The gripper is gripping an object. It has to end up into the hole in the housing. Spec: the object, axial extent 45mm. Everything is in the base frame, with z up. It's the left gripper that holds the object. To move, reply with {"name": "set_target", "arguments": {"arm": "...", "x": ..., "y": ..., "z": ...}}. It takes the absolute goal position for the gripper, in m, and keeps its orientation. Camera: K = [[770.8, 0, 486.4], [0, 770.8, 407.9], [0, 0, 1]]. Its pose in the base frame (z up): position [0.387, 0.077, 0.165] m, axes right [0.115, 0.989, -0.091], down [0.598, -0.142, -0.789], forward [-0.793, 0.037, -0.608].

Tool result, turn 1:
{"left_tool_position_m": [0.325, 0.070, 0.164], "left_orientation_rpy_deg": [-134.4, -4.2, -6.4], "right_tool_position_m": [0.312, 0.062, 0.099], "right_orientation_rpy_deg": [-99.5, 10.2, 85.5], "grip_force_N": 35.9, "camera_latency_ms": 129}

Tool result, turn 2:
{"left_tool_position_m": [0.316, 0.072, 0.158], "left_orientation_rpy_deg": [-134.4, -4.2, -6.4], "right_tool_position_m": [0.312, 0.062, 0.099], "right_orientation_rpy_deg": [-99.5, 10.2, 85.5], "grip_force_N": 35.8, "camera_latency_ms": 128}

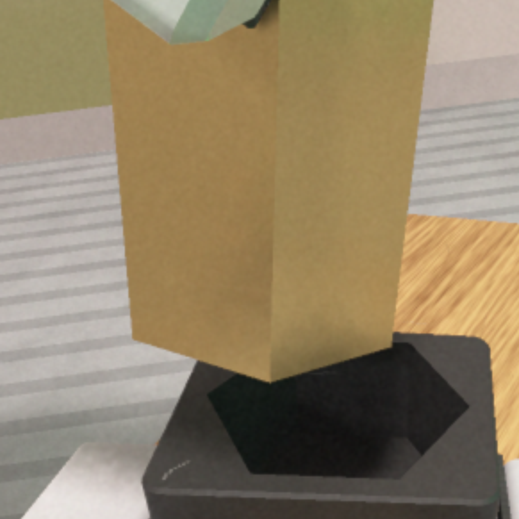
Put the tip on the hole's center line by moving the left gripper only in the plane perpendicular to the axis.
{"name": "set_target", "arguments": {"arm": "left", "x": 0.319, "y": 0.079, "z": 0.157}}
